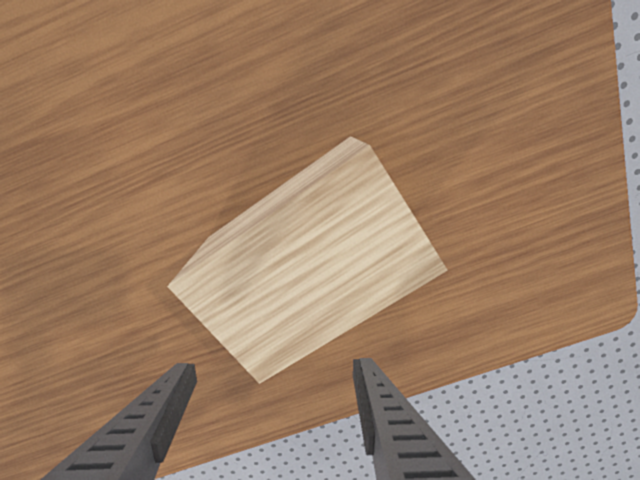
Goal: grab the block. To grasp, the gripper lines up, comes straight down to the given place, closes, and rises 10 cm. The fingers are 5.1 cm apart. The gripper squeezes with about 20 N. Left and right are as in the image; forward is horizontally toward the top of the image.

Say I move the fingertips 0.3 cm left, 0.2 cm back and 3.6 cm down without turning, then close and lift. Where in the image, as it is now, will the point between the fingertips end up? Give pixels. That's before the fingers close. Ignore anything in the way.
(274, 315)

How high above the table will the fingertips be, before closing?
2.7 cm

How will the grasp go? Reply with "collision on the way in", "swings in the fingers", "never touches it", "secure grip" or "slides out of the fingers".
slides out of the fingers
